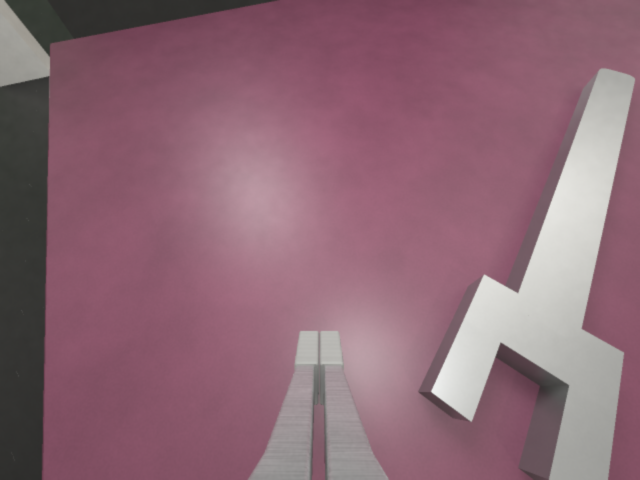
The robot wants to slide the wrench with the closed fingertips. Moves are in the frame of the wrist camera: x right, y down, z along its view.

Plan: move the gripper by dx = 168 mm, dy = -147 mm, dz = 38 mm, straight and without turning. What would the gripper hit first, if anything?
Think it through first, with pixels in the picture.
Path of the gripper's tip: (319, 348) to (633, 43)
Height above the table: 7 mm to 50 mm
Nothing is in the way.
Answer: Nothing

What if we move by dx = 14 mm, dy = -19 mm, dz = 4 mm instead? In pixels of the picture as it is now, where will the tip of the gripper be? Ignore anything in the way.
(353, 298)

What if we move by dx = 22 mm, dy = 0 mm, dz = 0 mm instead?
(374, 348)
